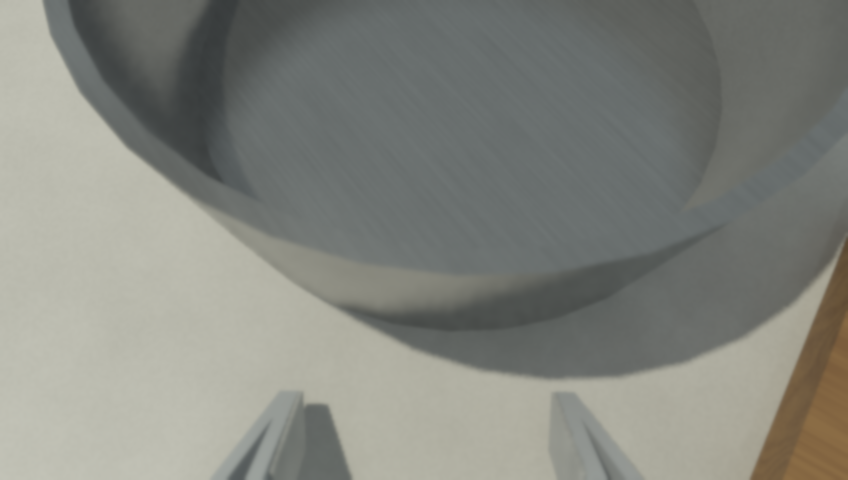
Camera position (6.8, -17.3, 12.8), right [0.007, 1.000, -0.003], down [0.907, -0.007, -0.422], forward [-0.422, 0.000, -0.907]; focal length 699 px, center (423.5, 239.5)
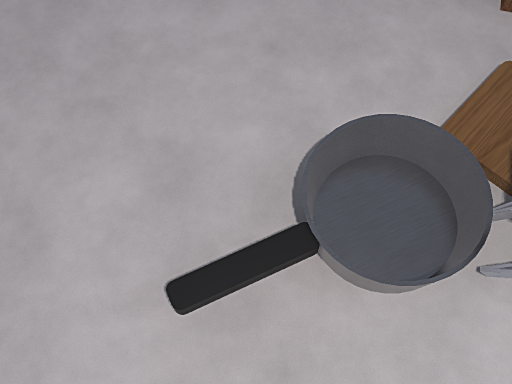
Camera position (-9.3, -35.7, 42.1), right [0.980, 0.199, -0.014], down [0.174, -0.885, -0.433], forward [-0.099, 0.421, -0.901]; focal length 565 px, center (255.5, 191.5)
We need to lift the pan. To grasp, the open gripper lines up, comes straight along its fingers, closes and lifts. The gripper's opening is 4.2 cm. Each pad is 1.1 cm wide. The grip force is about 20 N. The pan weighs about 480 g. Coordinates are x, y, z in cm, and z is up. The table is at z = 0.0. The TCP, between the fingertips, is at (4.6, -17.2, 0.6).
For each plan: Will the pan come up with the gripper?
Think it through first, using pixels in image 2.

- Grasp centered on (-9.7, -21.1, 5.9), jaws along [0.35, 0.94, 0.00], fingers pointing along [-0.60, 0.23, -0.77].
Open fingertips: (284, 255) and (314, 207)
Their height above the table: 5.9 cm
Way in: clear.
Between the pads: nothing. They close 0.9 cm short of it.
Answer: No
